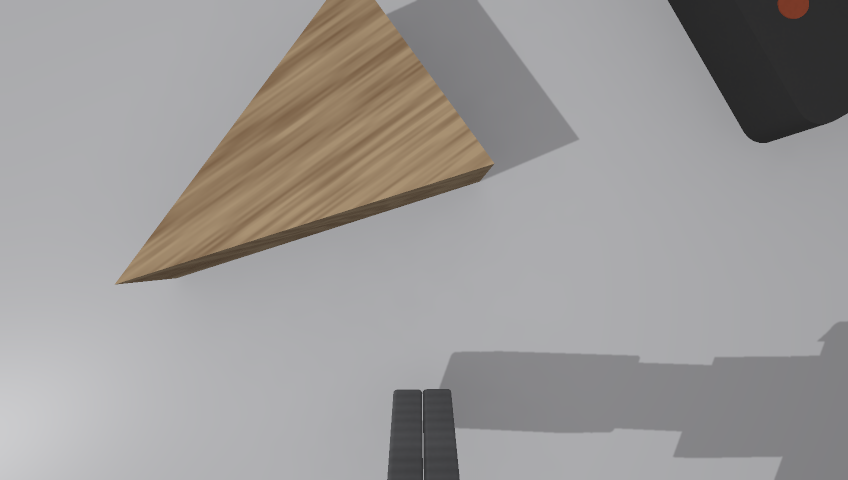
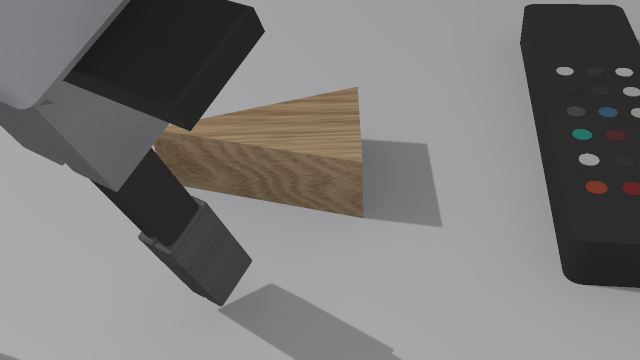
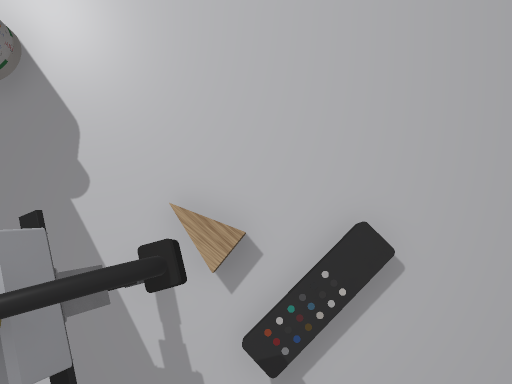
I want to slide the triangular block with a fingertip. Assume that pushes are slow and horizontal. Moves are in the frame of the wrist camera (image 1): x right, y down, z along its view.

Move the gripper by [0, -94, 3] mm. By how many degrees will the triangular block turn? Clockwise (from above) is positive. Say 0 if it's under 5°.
-54
